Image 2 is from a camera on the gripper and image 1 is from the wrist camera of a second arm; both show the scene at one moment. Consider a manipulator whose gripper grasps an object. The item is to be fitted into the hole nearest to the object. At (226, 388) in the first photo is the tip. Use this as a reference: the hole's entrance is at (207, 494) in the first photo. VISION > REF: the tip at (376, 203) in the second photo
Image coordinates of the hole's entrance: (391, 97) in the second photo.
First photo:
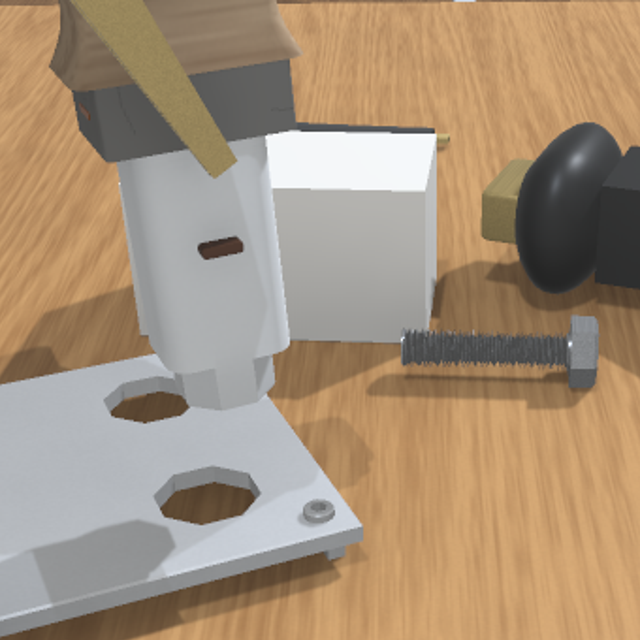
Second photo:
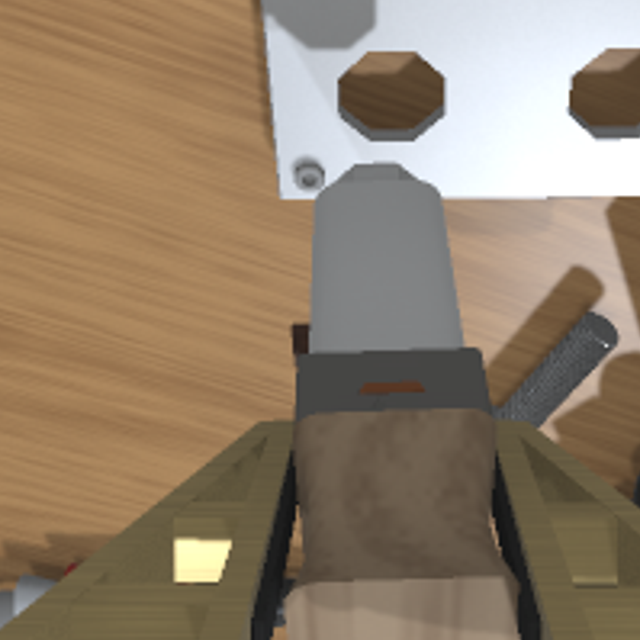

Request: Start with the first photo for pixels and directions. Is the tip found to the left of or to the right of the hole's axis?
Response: right
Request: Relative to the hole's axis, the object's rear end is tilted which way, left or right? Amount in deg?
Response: left, 2°
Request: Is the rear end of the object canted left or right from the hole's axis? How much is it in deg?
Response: left, 2°
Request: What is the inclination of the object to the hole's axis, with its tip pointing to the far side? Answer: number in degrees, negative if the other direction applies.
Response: -2
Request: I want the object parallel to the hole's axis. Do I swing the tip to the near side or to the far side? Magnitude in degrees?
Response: far side, 2°
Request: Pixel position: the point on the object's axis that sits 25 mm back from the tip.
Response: (203, 237)
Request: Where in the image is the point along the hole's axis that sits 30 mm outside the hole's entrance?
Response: (187, 331)
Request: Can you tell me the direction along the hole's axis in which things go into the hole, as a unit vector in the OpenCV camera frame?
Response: [0.00, 0.81, 0.58]
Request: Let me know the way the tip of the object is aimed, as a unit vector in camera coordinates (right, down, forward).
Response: [0.05, 0.83, 0.56]
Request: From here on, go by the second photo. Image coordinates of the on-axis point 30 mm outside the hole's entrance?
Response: (393, 223)
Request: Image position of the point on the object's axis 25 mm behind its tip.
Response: (384, 333)
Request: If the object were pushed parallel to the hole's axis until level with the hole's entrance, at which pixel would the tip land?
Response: (377, 122)
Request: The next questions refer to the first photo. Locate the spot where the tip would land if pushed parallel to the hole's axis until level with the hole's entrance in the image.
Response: (237, 495)
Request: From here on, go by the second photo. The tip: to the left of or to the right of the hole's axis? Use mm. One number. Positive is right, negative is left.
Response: -2.3
